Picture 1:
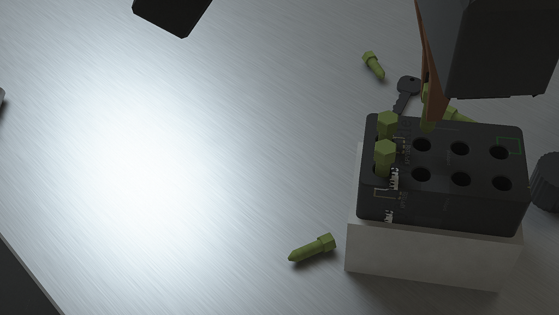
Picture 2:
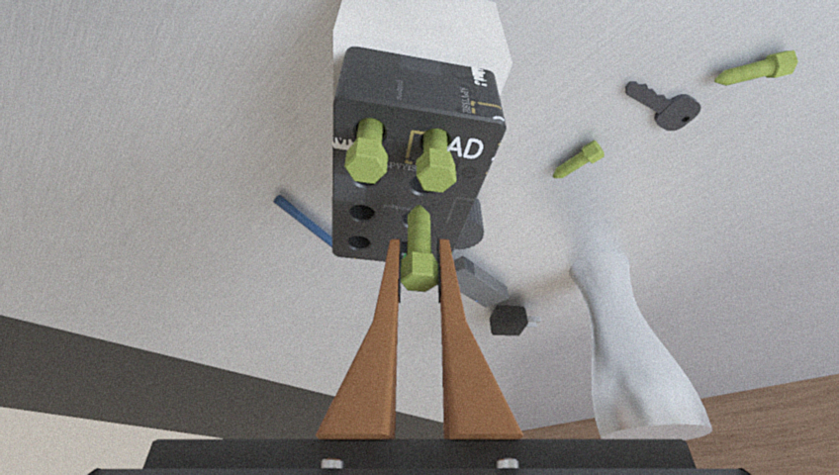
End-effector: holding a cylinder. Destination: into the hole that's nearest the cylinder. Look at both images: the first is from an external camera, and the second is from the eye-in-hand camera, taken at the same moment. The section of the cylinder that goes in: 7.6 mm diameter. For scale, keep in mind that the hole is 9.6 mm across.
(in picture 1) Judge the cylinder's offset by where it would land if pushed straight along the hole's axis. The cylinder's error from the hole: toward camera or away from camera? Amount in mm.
Toward camera, 1.7 mm.
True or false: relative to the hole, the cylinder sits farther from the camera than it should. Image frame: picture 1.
False
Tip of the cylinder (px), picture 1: (425,132)
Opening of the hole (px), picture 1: (422,144)
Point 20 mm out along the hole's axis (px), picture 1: (428,117)
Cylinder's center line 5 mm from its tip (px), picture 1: (427,125)
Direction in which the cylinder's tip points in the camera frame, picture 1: [0.06, 0.66, 0.74]
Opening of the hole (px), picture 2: (423,185)
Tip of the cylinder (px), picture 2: (418,207)
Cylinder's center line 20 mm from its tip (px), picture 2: (419,254)
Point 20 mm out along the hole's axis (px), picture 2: (423,227)
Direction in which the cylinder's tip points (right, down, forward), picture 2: [-0.01, -0.79, 0.61]
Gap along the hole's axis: 10.7 mm
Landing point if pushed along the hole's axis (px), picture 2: (418,185)
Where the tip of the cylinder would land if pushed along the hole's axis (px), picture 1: (422,146)
